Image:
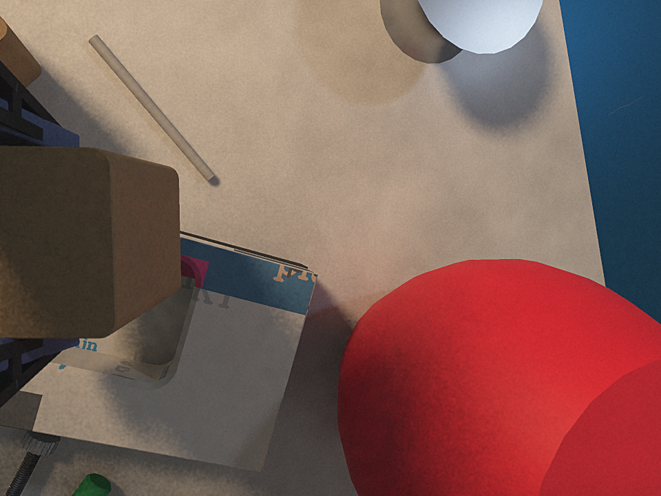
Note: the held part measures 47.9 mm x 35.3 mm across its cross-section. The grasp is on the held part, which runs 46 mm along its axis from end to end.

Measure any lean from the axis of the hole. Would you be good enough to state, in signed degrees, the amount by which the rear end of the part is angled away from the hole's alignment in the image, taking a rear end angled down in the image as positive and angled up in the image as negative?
+2.6°

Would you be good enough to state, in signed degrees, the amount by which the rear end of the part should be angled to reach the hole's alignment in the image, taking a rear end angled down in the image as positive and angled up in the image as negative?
-2.6°

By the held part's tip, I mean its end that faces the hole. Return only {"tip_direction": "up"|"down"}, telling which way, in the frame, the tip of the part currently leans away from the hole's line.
{"tip_direction": "up"}

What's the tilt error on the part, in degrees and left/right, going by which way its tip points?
9.8° right

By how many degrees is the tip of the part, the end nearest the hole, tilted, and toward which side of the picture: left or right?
9.8° to the right

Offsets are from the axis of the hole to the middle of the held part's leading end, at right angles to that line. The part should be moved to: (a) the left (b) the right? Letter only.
a

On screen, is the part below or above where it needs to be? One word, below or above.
above

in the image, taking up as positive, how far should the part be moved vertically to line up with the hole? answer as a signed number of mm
-24.7 mm

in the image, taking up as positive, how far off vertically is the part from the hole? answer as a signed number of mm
+24.7 mm

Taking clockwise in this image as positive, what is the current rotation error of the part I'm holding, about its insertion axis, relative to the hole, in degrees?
-16.0°

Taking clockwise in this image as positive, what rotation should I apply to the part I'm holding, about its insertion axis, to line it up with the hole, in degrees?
+16.0°

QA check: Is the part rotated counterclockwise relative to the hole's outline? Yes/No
Yes
